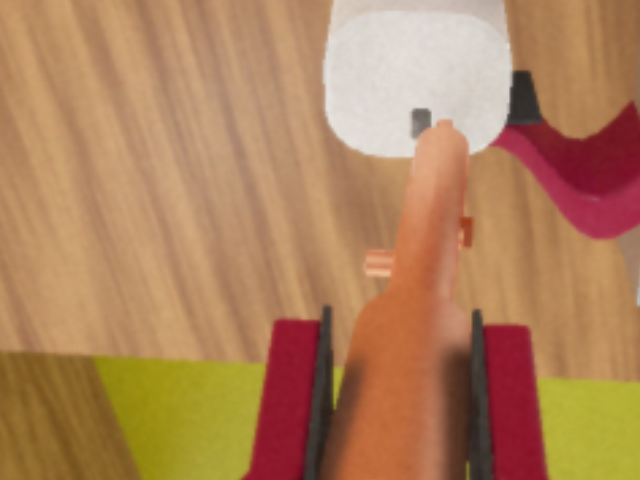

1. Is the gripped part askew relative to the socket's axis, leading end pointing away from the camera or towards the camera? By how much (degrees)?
Away, 9 degrees
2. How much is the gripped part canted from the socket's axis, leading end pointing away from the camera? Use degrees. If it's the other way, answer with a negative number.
9
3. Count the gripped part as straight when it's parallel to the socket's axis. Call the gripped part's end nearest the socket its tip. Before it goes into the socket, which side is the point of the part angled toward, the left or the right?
It's angled toward the right.
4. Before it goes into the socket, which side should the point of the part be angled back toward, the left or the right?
It should be angled back toward the left.
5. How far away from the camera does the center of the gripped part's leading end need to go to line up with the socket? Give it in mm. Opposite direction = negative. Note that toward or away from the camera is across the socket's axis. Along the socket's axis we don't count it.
-1
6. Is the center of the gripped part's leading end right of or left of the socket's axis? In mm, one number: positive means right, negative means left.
3
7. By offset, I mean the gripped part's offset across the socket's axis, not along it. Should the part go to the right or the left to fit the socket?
It should go to the left.
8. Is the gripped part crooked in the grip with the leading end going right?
Yes
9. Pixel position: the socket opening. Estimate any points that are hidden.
(420, 124)
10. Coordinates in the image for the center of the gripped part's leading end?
(445, 133)
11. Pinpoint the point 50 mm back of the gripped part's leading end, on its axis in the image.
(409, 372)
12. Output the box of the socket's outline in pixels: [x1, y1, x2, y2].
[409, 108, 432, 140]
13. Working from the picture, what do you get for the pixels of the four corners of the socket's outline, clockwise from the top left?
(410, 108), (432, 108), (430, 140), (409, 140)
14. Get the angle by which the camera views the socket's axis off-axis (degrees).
36 degrees
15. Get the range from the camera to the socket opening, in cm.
15.0 cm
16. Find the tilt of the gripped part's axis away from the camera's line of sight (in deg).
28 degrees
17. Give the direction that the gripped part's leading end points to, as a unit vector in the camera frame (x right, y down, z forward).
[0.11, -0.35, 0.93]
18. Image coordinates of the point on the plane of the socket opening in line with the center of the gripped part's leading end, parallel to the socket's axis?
(444, 127)
